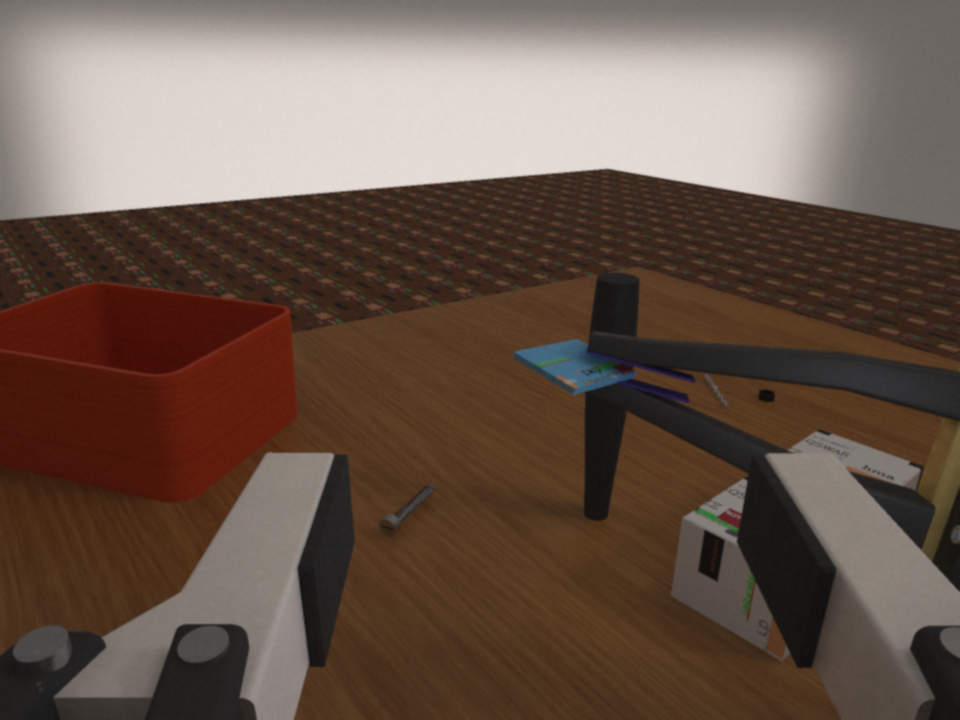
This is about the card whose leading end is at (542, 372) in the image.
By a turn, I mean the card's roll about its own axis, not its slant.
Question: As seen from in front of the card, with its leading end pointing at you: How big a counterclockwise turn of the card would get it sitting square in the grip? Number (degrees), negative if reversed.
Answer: 10
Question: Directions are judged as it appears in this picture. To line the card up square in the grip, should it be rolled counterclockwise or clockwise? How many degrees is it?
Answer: counterclockwise, 10°
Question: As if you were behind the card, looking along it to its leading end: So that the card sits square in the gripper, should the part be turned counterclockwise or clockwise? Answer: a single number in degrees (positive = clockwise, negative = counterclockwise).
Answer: 10
